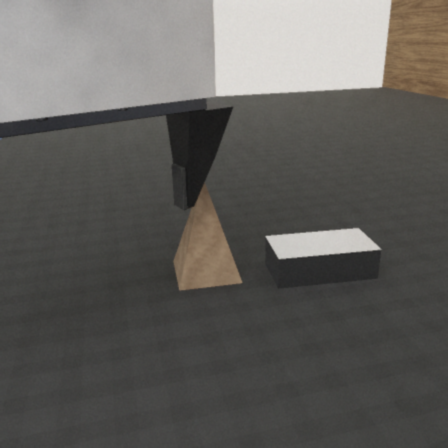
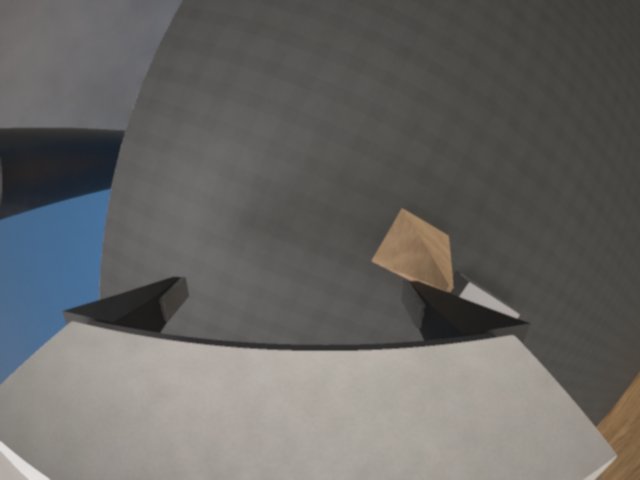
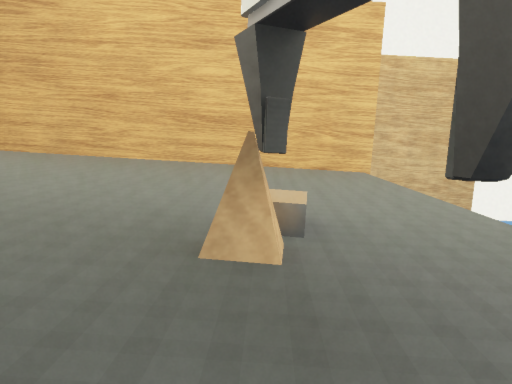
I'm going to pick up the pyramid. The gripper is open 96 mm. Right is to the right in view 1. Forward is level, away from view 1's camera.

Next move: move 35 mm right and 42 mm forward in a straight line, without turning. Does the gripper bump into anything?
Yes
